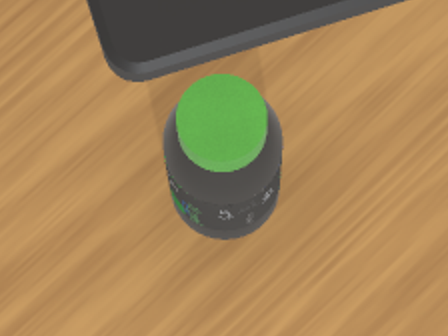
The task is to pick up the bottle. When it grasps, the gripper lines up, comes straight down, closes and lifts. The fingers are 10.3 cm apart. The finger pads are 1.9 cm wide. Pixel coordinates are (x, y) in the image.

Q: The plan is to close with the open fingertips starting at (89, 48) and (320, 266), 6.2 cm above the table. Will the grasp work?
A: Yes.
